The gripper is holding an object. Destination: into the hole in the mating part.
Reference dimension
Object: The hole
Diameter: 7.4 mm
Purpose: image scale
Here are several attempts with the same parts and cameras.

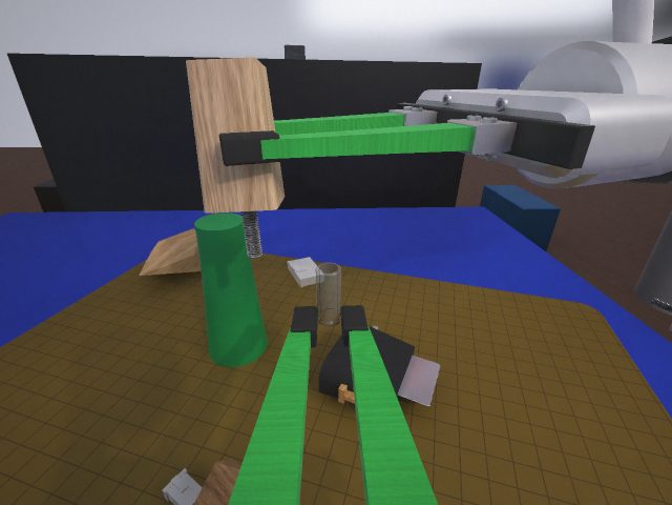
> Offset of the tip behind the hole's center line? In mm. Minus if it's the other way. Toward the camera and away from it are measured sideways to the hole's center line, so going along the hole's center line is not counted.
10.6

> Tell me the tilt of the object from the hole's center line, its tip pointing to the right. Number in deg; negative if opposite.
1
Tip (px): (255, 255)
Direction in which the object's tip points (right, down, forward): [0.04, 0.93, 0.36]

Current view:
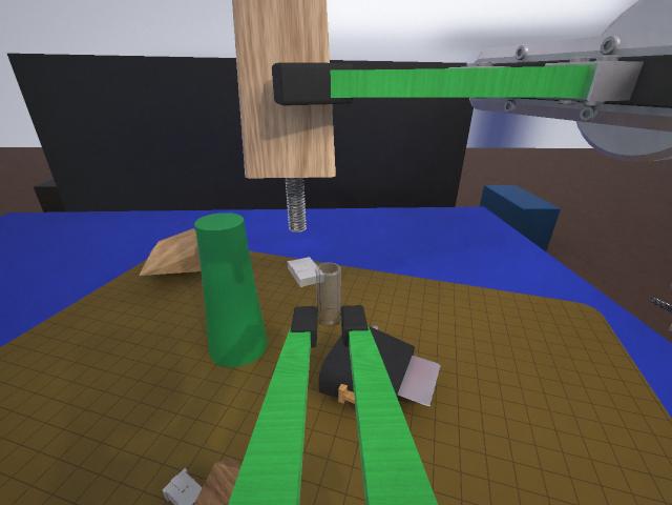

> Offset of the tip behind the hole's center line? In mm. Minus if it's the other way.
-7.2

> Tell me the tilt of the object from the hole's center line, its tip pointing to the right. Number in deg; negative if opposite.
0
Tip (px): (297, 229)
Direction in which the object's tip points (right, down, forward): [0.00, 0.89, 0.46]

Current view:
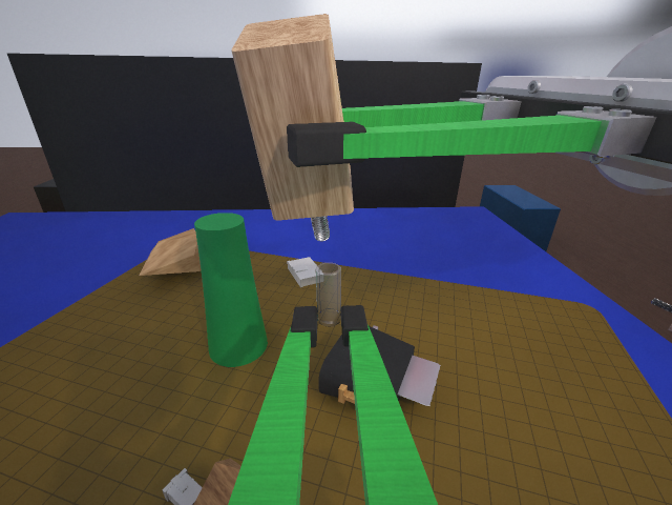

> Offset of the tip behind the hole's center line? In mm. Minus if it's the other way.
3.3

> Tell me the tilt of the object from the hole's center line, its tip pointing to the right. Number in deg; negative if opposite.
7
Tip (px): (322, 236)
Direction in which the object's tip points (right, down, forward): [0.10, 0.67, 0.74]

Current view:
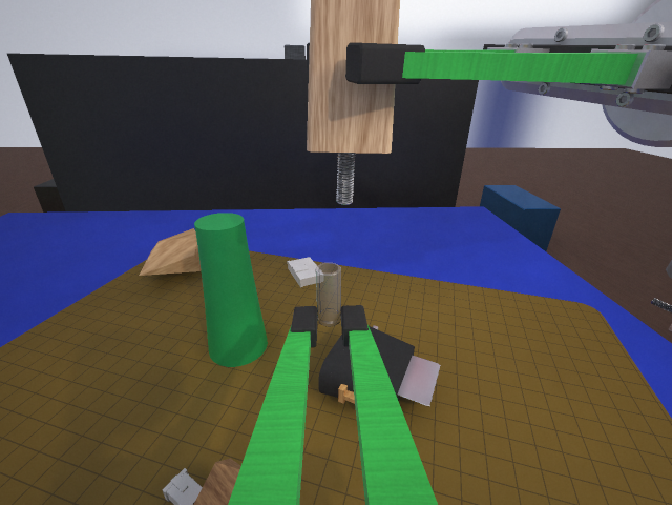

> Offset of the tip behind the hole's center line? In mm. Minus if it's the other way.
2.8

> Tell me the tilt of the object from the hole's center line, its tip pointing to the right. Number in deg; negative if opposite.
-2
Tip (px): (344, 201)
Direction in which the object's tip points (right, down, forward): [-0.03, 0.85, 0.52]
